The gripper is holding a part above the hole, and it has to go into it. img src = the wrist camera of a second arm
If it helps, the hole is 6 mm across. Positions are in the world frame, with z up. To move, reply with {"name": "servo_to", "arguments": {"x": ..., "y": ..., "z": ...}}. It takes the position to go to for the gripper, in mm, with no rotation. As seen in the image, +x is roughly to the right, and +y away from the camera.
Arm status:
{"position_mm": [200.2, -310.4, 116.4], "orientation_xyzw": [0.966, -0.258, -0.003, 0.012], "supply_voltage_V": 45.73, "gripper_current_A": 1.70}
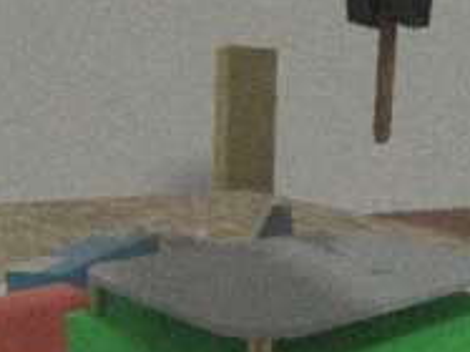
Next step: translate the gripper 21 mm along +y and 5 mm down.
{"name": "servo_to", "arguments": {"x": 200.2, "y": -289.4, "z": 111.4}}
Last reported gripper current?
1.70 A
